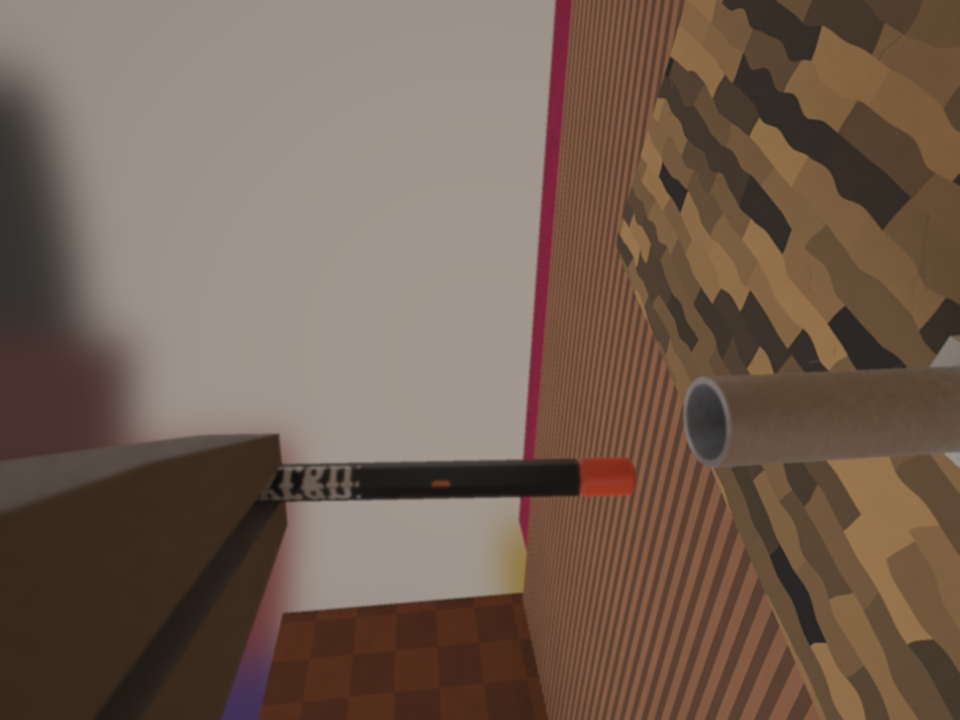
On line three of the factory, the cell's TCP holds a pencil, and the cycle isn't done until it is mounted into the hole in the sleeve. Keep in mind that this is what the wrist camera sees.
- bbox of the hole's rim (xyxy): [686, 383, 726, 460]
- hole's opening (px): (705,421)
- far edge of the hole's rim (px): (687,424)
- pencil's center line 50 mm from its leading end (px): (393,480)
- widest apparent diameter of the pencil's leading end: 29 px
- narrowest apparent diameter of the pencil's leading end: 8 px
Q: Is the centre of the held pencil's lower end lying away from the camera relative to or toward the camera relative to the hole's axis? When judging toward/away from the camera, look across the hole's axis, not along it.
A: away
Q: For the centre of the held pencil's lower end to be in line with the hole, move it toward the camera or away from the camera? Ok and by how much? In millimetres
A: toward, 11.0 mm
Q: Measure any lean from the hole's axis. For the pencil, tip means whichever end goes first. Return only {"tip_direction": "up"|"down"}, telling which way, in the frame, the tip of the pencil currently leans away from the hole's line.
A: {"tip_direction": "down"}
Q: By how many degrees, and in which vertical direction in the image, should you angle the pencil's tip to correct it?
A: 2° up
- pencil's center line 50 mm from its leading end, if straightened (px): (391,491)
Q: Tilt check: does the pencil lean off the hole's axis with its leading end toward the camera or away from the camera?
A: toward
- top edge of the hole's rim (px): (700,384)
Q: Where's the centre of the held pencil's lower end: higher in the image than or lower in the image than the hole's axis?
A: lower
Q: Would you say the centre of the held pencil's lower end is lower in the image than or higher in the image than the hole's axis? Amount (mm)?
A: lower, 9.9 mm
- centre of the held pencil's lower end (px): (632,475)
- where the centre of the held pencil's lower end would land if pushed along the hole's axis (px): (685,472)
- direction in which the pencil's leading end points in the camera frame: [1.00, -0.02, 0.01]
